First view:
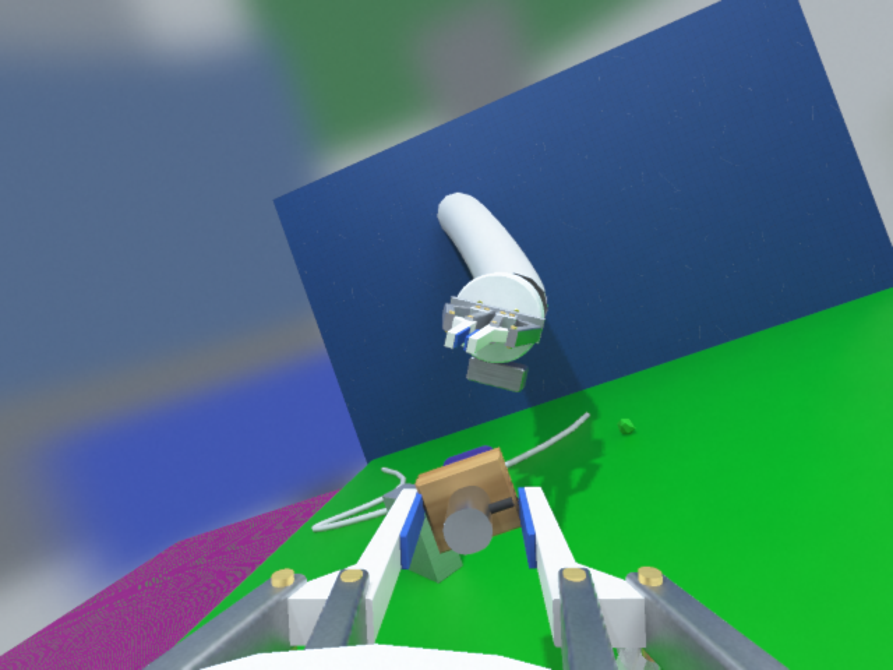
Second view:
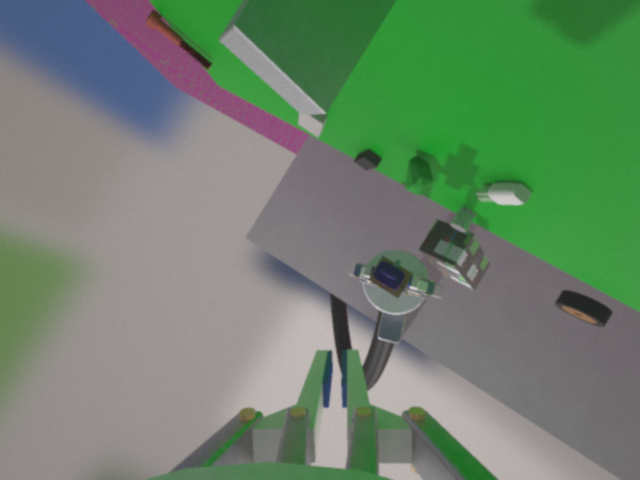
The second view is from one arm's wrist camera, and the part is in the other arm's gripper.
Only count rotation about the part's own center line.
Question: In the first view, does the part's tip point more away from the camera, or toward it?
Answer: away

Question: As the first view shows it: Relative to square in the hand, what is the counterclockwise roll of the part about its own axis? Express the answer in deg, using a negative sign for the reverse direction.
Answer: 18

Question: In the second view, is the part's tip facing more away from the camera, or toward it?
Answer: toward
